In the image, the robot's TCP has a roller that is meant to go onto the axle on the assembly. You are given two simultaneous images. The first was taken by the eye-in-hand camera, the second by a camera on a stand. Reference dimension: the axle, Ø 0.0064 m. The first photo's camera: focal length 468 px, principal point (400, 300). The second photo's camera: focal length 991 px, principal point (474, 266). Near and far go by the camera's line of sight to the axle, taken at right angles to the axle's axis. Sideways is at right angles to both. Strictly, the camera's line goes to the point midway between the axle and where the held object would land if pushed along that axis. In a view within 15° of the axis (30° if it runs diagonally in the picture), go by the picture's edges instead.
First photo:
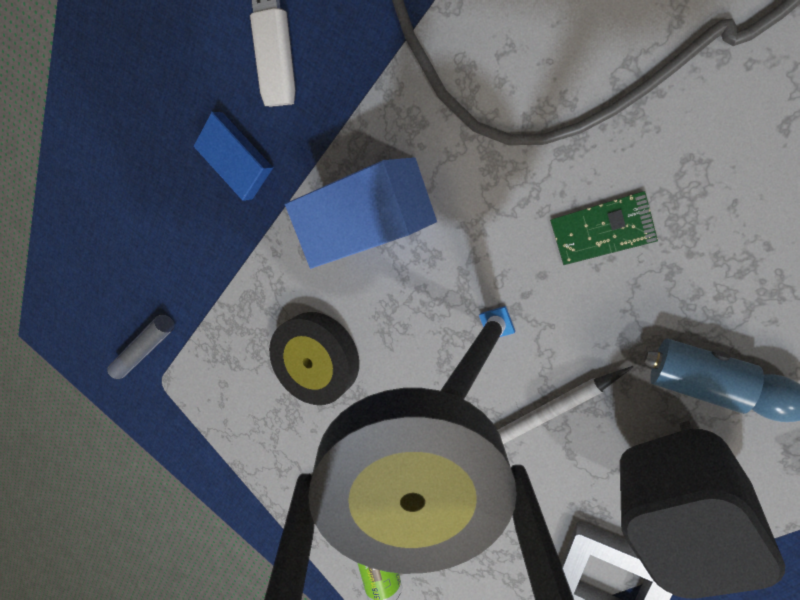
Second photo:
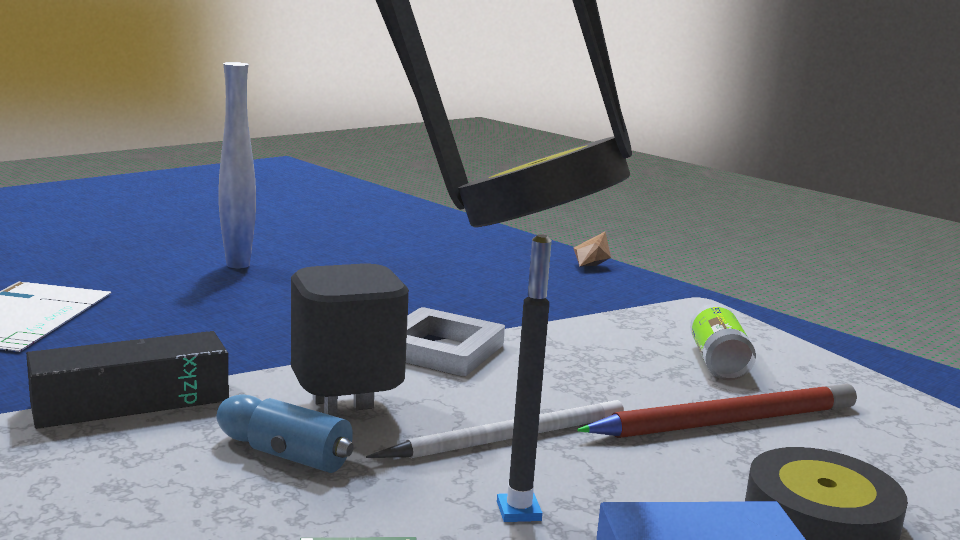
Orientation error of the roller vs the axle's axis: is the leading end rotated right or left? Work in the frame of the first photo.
Left
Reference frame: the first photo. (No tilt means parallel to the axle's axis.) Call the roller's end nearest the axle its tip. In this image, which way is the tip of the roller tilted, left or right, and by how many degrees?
Left, 23 degrees
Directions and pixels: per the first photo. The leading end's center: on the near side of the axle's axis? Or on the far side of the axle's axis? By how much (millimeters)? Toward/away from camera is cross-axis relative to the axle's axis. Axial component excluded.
Far side, 3.8 mm
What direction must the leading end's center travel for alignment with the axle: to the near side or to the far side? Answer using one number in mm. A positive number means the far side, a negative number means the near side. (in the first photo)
-3.8
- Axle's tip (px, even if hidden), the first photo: (427, 434)
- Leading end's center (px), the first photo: (411, 465)
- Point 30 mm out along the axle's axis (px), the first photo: (386, 500)
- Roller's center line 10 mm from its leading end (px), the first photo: (412, 492)
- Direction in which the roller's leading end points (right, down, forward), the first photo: [-0.01, -0.39, 0.92]
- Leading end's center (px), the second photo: (550, 201)
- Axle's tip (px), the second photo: (542, 235)
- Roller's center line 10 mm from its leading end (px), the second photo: (541, 172)
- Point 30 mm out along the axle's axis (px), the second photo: (549, 144)
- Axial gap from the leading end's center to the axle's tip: 10.8 mm
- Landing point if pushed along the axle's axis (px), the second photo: (547, 233)
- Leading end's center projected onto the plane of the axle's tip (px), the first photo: (424, 444)
